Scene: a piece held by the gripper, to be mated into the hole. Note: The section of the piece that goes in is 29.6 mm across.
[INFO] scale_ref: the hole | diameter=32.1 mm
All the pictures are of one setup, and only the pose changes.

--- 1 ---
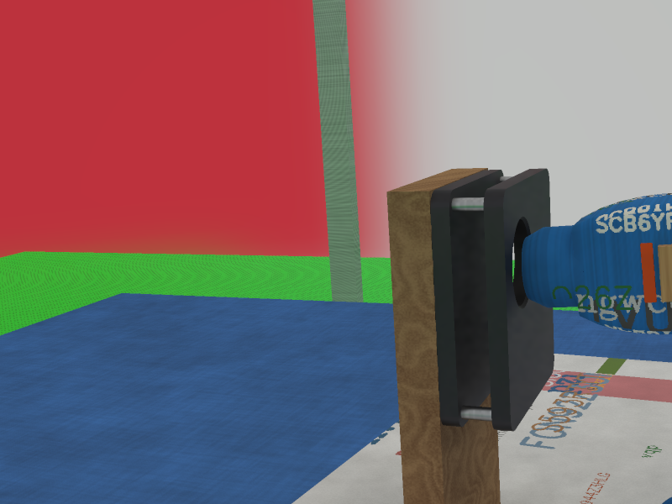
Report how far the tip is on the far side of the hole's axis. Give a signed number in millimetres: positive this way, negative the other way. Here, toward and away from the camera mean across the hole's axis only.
+0.5
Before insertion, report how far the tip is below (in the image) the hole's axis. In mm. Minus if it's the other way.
+2.0
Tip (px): (528, 268)

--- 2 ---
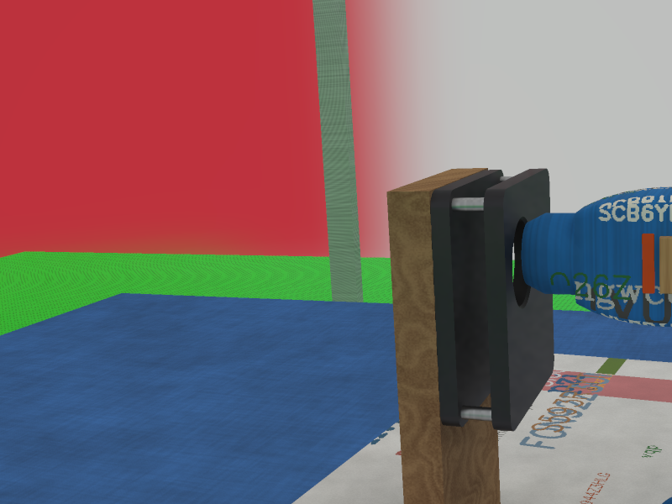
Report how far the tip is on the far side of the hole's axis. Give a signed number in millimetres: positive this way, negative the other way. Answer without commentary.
-0.4
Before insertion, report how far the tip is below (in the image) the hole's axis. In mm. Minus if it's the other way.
-3.5
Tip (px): (528, 253)

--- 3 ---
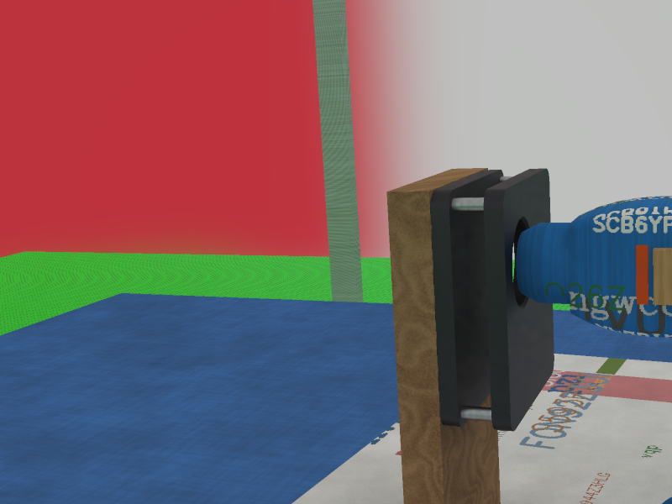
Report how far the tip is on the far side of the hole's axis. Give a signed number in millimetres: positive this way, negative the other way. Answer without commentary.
0.0
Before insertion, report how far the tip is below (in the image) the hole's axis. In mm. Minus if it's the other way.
0.0
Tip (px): (523, 262)

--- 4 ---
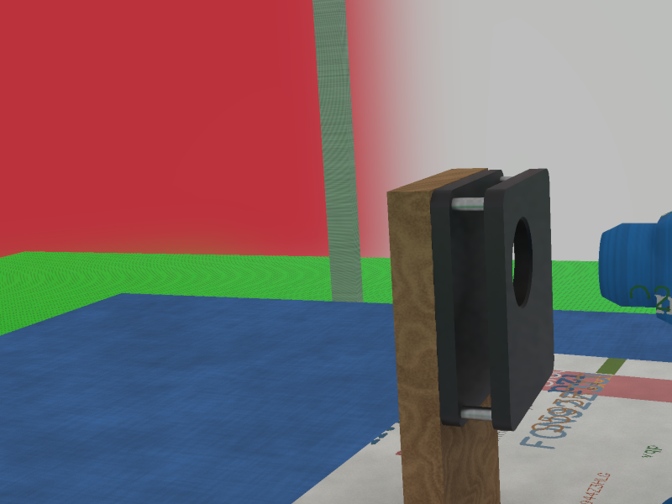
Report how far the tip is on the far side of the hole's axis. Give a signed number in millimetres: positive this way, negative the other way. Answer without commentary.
+0.1
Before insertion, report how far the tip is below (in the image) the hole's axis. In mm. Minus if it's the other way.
+0.3
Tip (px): (603, 264)
